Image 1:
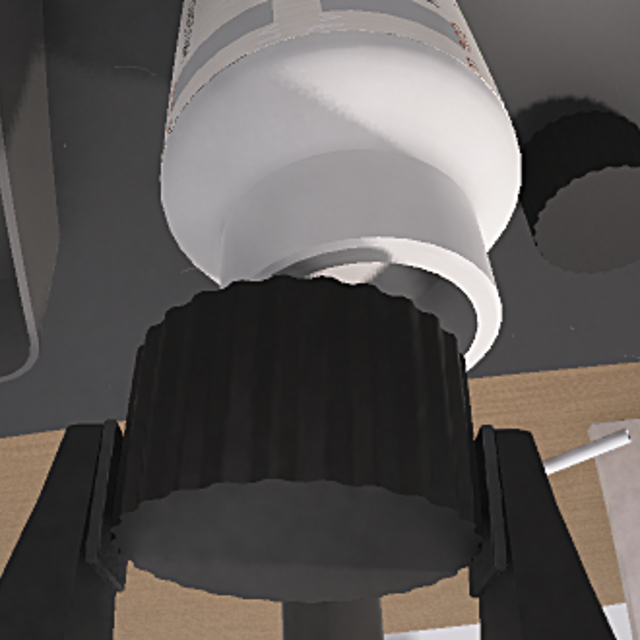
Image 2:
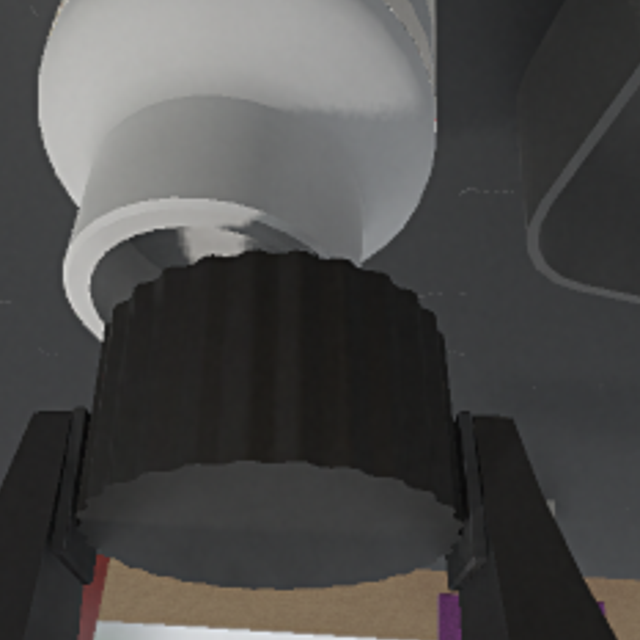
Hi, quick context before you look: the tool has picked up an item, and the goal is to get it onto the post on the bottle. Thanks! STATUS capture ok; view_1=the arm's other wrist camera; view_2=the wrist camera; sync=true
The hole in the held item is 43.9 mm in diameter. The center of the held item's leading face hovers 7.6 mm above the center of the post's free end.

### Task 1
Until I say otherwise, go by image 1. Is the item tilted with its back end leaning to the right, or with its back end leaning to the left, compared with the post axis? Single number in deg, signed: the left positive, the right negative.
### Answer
4.1

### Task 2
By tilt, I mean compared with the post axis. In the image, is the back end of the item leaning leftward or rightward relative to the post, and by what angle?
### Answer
Leftward, 4.1°

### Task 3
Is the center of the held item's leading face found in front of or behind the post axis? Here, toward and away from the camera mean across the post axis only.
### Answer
In front

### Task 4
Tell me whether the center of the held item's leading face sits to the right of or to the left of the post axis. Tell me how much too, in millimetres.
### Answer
Left, 10 mm

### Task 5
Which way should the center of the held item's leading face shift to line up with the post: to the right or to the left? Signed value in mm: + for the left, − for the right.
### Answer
-10
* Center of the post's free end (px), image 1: x=362, y=340
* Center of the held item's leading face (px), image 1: x=300, y=383
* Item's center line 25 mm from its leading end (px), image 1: x=296, y=548
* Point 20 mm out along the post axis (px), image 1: x=376, y=459
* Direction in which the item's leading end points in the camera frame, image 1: [0.02, -0.90, 0.44]
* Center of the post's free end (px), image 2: x=211, y=313
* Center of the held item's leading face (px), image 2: x=273, y=365
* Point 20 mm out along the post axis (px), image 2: x=191, y=435
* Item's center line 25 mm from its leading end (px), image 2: x=269, y=533
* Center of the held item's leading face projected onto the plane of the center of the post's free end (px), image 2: x=278, y=321
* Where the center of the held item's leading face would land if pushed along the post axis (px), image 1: x=297, y=340
